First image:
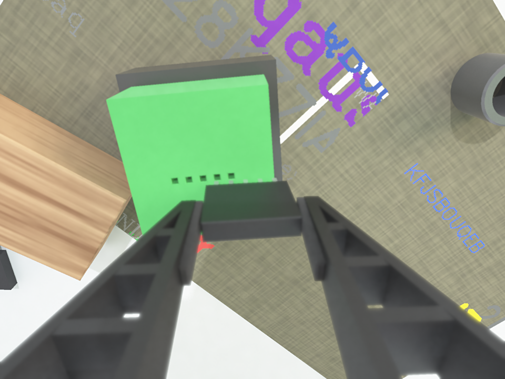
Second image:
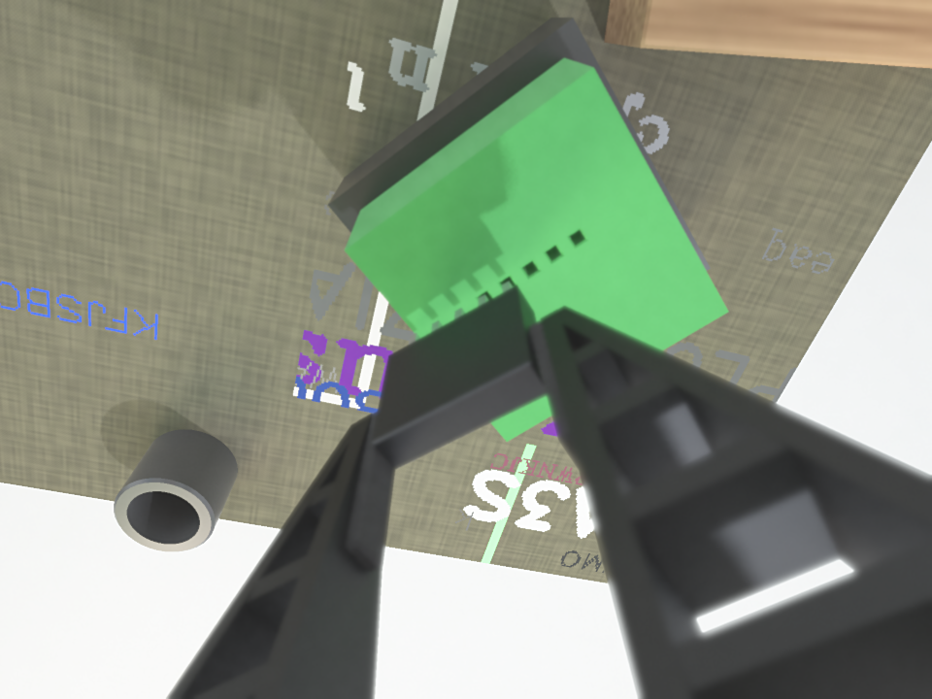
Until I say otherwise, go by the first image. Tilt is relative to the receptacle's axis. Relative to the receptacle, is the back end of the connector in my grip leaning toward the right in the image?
Yes
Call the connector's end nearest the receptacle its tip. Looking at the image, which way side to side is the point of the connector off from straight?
Left
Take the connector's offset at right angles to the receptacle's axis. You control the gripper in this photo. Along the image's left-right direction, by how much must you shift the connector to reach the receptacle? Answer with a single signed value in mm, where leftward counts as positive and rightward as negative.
+15.0 mm
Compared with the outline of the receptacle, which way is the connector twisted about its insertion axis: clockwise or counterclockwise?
It's twisted clockwise.
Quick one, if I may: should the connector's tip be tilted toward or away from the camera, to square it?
Toward
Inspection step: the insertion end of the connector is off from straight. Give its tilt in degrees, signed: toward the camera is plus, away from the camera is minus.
-2°
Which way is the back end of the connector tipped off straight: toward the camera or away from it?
The back end is tipped toward the camera.
